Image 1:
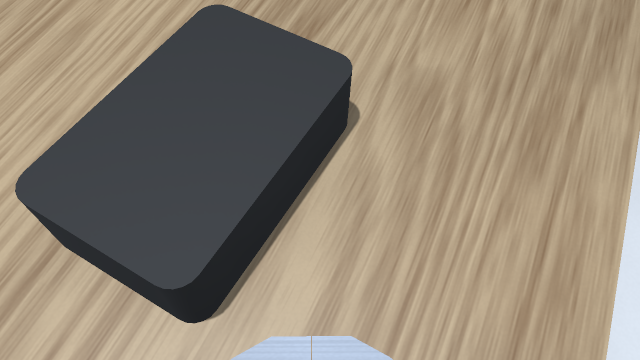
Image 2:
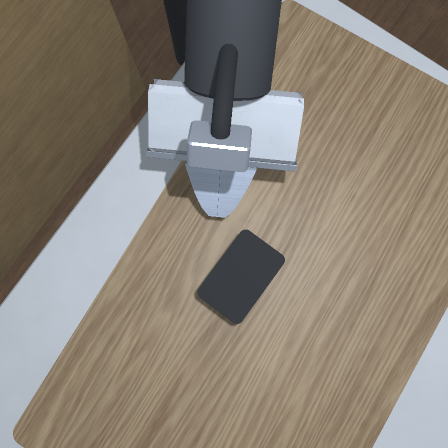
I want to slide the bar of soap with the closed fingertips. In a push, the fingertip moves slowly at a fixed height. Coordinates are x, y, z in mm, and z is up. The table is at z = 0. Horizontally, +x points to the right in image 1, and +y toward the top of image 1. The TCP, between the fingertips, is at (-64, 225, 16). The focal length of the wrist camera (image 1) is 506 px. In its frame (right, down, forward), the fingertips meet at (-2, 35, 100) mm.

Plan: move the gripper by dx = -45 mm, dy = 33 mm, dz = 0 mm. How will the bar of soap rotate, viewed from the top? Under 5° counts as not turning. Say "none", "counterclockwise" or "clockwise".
clockwise

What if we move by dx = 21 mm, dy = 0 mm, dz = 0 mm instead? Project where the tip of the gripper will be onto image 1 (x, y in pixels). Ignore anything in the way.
(415, 358)

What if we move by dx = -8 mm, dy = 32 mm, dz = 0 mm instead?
(277, 215)

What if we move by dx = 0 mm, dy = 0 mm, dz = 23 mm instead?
(311, 323)
